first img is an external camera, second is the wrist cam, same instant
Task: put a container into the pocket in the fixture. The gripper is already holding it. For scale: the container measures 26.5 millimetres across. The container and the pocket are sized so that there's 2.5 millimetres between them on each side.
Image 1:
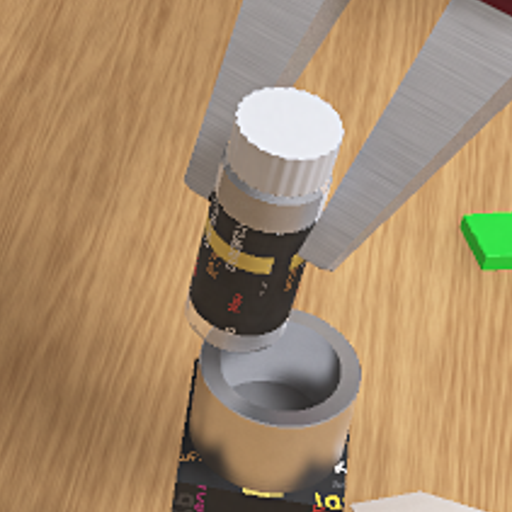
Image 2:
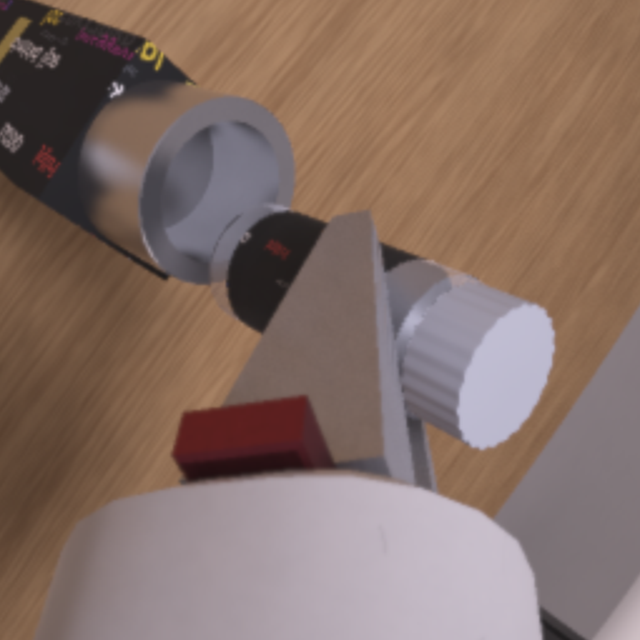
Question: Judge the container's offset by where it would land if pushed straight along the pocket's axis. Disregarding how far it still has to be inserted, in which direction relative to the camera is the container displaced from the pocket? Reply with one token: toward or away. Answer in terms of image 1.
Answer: away

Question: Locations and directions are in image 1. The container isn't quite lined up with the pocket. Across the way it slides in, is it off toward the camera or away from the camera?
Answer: away

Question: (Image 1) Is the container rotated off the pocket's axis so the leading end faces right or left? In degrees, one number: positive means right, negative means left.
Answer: -4

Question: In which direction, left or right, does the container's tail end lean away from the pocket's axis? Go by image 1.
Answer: Right
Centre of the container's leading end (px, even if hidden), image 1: (234, 318)
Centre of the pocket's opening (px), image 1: (280, 364)
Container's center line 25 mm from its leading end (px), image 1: (252, 253)
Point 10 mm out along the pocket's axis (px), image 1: (285, 339)
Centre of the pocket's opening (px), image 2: (223, 193)
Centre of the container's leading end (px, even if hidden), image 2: (255, 260)
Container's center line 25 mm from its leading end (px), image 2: (329, 295)
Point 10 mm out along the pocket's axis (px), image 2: (251, 204)
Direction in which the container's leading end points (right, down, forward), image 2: [-0.68, -0.29, 0.68]
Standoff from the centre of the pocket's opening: 5.5 mm
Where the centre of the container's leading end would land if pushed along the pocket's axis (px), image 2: (240, 253)
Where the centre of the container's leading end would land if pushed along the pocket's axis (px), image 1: (231, 332)
